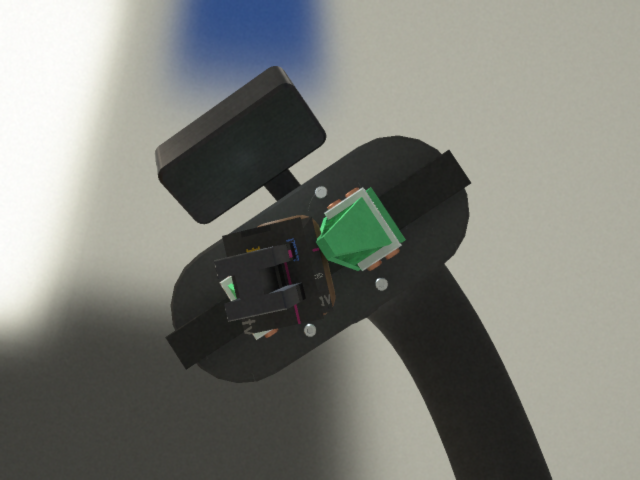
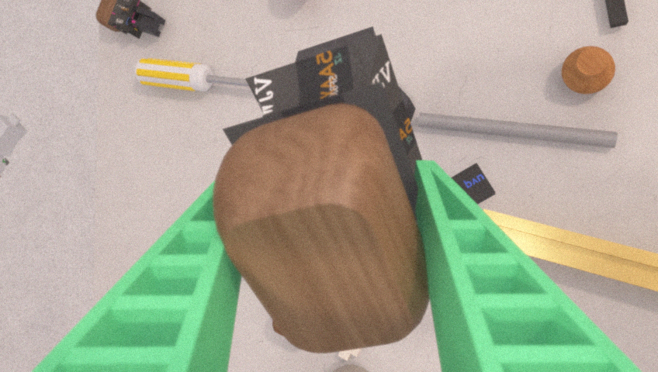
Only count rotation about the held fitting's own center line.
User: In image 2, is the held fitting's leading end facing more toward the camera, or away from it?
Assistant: away
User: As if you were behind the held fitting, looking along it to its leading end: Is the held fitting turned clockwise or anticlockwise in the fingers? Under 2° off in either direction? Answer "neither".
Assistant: anticlockwise
